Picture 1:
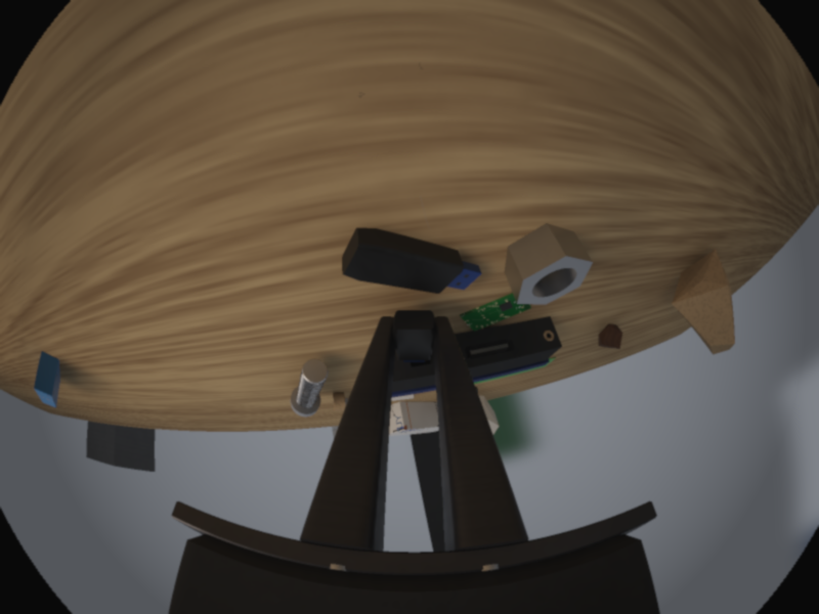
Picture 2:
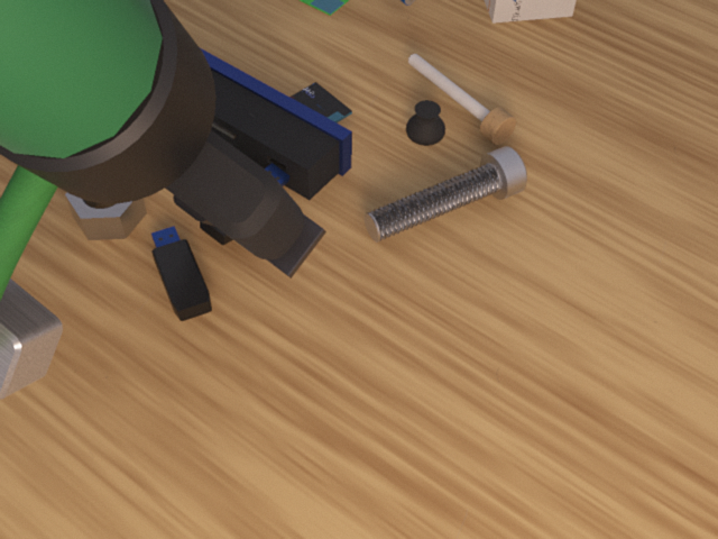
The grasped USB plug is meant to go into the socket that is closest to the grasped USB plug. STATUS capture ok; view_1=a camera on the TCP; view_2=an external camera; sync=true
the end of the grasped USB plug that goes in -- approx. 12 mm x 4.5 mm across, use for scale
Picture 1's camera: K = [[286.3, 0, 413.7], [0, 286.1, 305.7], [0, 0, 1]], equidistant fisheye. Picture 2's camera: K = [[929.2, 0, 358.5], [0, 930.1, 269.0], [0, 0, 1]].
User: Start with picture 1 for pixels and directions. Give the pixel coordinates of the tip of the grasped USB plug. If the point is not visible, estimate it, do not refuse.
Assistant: (414, 358)

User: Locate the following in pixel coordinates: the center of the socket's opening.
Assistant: (421, 361)

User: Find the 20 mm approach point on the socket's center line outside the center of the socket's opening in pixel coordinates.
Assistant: (422, 348)

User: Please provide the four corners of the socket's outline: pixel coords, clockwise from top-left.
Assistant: (409, 358), (431, 355), (432, 363), (411, 367)

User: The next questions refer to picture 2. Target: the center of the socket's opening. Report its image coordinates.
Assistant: (276, 164)

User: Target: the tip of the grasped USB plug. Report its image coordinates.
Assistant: (280, 171)

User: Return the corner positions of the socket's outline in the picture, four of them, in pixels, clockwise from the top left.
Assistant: (267, 155), (286, 166), (286, 173), (267, 162)

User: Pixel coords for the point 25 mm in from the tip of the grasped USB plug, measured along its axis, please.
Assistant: (248, 200)

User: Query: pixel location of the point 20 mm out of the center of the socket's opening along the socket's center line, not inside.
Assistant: (250, 187)

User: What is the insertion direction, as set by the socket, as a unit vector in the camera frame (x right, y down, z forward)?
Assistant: [0.61, -0.63, 0.49]

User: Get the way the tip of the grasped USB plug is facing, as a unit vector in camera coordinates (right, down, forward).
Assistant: [0.59, -0.61, 0.52]

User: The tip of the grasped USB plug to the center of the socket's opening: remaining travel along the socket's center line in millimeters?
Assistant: 1.7 mm

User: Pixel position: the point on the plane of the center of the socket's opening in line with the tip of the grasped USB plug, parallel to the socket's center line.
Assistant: (282, 169)

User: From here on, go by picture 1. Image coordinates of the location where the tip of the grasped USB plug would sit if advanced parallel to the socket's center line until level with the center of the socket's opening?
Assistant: (414, 359)

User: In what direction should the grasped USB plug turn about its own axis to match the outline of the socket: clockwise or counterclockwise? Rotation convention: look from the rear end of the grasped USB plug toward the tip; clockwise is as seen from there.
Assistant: counterclockwise

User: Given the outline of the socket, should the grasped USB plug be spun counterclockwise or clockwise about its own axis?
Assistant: counterclockwise

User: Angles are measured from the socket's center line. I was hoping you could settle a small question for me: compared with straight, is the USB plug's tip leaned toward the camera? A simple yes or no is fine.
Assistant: No

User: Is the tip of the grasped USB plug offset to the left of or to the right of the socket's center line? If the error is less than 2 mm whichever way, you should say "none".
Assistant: left

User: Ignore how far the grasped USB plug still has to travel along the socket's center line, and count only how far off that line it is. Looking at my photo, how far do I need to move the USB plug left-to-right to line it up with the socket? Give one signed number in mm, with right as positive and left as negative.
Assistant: +4.1 mm
